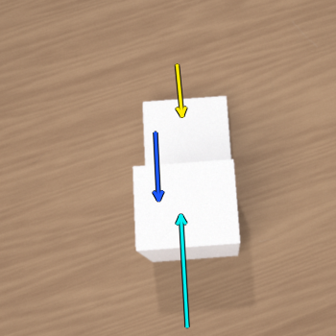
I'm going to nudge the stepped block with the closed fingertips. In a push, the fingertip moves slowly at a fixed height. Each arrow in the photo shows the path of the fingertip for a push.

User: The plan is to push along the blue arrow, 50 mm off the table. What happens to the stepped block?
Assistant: It slides, and turns counterclockwise by about 30° (seen from above).
